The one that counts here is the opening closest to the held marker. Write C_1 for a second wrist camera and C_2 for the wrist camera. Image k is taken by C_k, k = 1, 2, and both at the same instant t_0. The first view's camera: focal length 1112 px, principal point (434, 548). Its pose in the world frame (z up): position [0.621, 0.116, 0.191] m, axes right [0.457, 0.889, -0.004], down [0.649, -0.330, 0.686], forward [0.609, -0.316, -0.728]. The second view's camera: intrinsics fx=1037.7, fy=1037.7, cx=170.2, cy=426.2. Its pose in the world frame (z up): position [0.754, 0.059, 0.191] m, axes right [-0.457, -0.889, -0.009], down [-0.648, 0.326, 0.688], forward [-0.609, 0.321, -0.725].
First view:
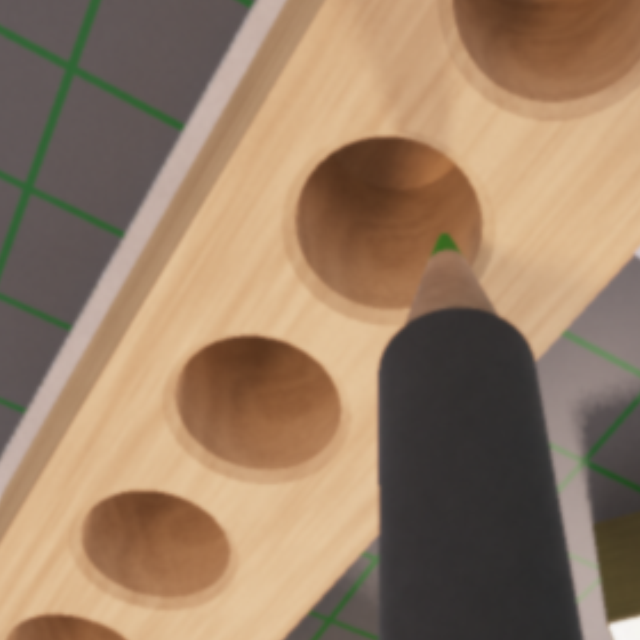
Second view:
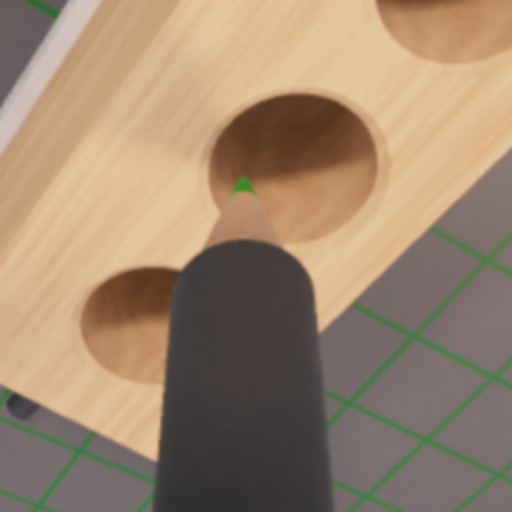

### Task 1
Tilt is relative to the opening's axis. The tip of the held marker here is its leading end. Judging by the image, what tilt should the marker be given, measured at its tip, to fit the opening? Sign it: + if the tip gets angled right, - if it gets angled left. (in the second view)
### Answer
-2.1°
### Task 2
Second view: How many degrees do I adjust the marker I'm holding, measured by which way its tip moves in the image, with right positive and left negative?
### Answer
-2.1°
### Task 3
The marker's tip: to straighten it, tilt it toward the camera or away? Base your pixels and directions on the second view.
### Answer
Toward, by 2.1°.
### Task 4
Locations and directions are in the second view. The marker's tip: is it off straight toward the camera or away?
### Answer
Away, by 2.1°.
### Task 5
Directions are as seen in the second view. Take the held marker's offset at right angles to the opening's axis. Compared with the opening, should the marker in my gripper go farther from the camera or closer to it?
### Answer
It should go farther from the camera.
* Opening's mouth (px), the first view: (388, 233)
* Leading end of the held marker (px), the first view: (444, 239)
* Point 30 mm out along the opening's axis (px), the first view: (379, 366)
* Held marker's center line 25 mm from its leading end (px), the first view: (454, 353)
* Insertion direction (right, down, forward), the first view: [0.00, -0.69, 0.73]
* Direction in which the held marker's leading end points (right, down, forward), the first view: [-0.04, -0.71, 0.71]
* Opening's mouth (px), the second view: (293, 178)
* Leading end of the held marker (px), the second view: (243, 182)
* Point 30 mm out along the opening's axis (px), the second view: (312, 306)
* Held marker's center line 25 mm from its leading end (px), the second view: (243, 282)
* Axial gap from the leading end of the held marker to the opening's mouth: 0.0012 m
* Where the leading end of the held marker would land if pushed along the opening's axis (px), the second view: (242, 178)
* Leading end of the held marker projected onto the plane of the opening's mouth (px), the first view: (444, 234)
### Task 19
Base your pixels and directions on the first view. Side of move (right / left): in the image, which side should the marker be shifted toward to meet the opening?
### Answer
Left
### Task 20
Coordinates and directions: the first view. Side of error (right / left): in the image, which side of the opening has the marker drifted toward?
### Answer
Right
